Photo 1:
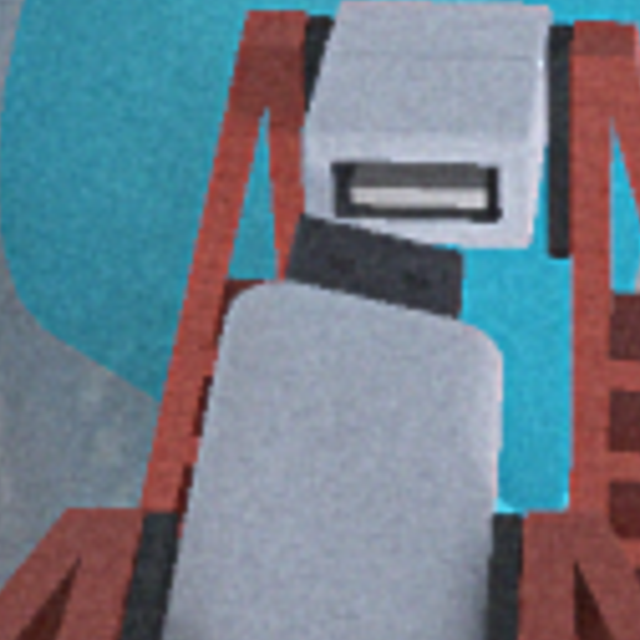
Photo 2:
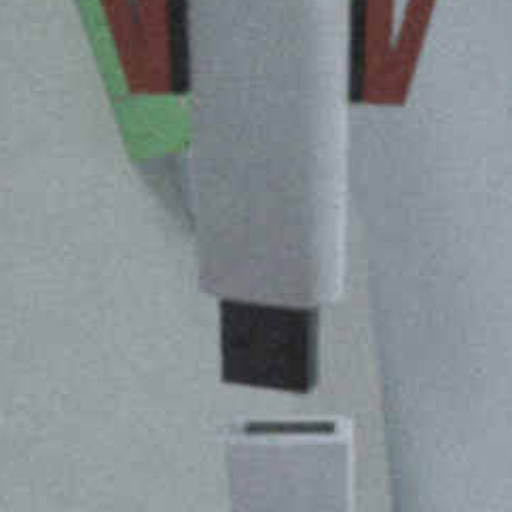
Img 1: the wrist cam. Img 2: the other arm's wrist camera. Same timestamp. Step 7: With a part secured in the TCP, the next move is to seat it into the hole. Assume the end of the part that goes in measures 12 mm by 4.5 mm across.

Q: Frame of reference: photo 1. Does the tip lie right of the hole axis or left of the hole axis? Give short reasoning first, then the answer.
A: Tip at (375, 257), hole at (416, 191)
Gap along the axis ≈ 6.9 mm
Pushed straight in, it lands at (386, 211)
Its miss has a component of 25.1 px left
Scale that way ≈ 13.92 px/mm
Offset = 25.1 / 13.92 = 1.8 mm
Answer: Left

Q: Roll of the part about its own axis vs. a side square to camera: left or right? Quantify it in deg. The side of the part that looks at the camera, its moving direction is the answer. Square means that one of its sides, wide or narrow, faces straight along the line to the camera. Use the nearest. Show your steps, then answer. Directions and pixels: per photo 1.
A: Across its tip, its midline runs from (292, 238) to (458, 277)
Square to the camera, that would run from (290, 246) to (460, 268)
So it's rolled about 7° right
Answer: 7° right

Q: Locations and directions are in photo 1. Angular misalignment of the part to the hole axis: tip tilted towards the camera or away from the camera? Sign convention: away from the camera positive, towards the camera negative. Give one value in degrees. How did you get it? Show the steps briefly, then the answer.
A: Tip at (375, 257)
30 mm back along its center line: (345, 502)
If it were straight, that would be at (322, 491)
The difference has a component of 5.8 px away from the camera
At about 13.35 px/mm, that's 5.8 / 13.35 = 0.4 mm
Its rear end leans asin(0.4 / 30) = 1° that way, so its tip points towards the camera
Answer: -1

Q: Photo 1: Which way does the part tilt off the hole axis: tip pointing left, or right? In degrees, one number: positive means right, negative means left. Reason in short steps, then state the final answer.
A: Tip at (375, 257)
30 mm back along its center line: (345, 502)
If it were straight, that would be at (322, 491)
The difference has a component of 24.8 px right
At about 16.21 px/mm, that's 24.8 / 16.21 = 1.5 mm
Its rear end leans asin(1.5 / 30) = 3° that way, so its tip points left
Answer: -3

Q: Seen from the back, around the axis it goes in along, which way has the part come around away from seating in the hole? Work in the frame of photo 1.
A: Clockwise

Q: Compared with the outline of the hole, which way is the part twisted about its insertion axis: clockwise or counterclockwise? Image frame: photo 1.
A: It's twisted clockwise.

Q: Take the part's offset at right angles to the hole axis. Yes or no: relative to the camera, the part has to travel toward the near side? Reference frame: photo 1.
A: Yes

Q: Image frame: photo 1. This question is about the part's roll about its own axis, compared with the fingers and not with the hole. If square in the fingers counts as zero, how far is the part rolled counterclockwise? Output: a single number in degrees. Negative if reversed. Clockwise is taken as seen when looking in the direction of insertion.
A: -15

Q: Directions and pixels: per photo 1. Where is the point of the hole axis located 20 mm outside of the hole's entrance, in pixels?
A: (386, 331)

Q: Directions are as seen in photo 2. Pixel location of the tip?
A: (269, 383)

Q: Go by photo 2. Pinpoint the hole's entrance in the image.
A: (290, 427)

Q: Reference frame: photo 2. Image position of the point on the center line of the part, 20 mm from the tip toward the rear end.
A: (269, 232)

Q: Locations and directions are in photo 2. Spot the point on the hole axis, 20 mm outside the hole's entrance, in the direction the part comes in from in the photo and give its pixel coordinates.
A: (283, 282)

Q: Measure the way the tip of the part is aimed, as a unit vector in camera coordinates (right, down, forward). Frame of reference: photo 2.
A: [-0.05, 0.88, 0.47]

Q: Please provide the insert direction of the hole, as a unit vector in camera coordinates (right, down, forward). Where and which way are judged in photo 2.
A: [0.00, 0.89, 0.45]

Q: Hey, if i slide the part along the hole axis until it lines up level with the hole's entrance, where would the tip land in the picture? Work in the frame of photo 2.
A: (272, 432)

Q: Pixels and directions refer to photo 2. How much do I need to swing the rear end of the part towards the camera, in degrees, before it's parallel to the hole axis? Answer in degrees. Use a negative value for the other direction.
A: -2

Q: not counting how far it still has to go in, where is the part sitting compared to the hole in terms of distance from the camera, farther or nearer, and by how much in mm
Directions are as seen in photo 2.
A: nearer, 1.5 mm

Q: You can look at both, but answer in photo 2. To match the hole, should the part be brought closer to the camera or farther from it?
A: Farther
